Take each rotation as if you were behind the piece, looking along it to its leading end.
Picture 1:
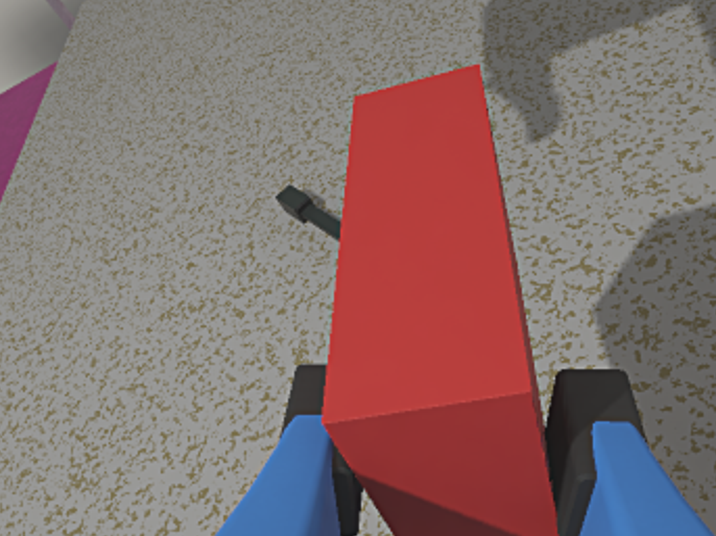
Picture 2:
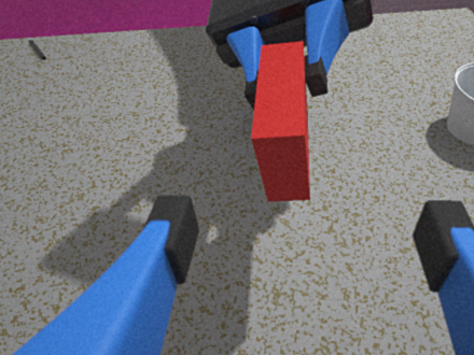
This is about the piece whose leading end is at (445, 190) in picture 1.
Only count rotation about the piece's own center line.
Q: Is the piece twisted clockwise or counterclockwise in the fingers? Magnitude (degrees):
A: counterclockwise, 14 deg

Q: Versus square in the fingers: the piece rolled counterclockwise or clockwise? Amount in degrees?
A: counterclockwise, 14 deg
